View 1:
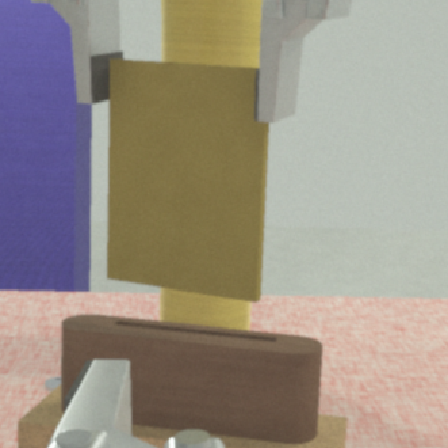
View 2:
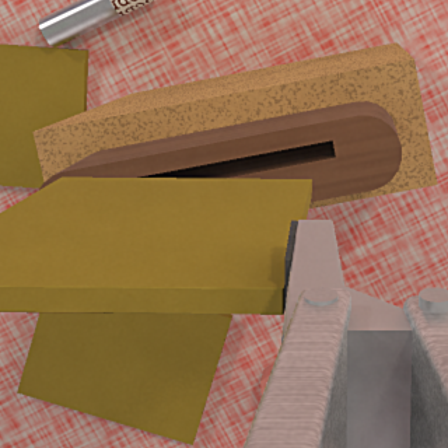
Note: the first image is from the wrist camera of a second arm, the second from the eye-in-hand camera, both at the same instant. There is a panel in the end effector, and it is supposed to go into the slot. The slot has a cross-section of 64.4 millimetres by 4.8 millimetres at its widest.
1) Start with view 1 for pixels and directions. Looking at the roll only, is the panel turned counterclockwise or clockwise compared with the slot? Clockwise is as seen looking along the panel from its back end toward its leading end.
Clockwise
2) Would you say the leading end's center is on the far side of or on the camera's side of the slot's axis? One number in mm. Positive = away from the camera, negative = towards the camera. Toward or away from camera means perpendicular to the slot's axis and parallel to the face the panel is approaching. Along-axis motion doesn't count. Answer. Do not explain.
1.6
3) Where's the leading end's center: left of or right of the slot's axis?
Left
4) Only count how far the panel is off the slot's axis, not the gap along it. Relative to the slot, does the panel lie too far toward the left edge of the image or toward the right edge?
It lies too far toward the left edge.
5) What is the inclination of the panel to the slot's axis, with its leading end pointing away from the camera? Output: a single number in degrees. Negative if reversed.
0
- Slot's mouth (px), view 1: [194, 331]
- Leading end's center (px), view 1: [181, 289]
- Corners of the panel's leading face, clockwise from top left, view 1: [106, 278], [112, 276], [260, 300], [256, 302]
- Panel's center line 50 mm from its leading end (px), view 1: [185, 159]
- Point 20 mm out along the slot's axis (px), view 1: [196, 280]
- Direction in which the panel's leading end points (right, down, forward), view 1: [-0.05, 0.98, 0.20]
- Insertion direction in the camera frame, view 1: [-0.05, 0.98, 0.20]
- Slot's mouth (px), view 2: [219, 170]
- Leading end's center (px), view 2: [187, 186]
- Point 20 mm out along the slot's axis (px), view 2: [206, 185]
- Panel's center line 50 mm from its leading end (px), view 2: [137, 239]
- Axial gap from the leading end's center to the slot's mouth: 16.1 mm
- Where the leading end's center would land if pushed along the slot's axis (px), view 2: [198, 174]
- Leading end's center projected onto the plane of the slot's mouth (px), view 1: [180, 329]
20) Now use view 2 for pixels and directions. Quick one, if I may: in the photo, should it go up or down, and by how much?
Up, 1.0 mm
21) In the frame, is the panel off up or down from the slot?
down
